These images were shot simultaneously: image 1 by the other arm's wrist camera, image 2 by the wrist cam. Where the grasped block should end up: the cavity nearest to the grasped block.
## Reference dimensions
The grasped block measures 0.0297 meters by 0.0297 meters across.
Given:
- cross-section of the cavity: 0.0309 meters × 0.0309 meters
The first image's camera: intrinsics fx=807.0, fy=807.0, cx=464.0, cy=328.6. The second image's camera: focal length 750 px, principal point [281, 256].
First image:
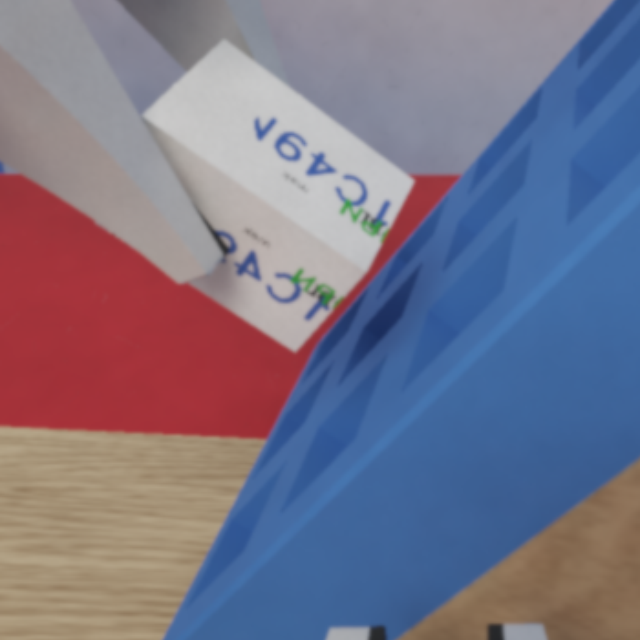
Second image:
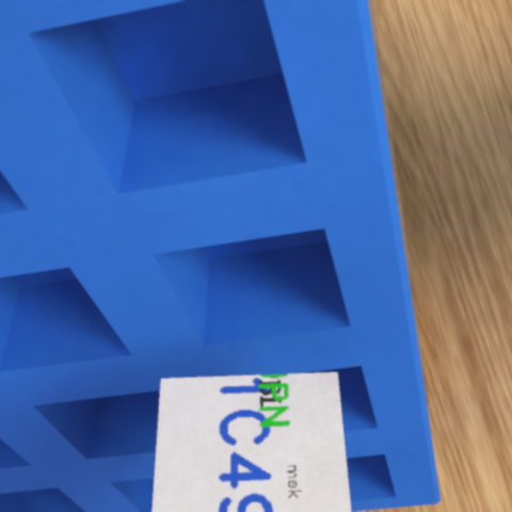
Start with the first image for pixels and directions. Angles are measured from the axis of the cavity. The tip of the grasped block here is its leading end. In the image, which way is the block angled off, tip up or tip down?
Tip up

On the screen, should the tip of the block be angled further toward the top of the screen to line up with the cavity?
No

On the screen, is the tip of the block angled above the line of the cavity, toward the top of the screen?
Yes

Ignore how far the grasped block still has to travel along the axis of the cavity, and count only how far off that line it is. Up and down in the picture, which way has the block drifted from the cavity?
Down

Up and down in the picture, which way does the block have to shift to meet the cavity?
Up

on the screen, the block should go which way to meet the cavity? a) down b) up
b

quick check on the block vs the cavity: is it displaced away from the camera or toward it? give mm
away from the camera, 8.1 mm
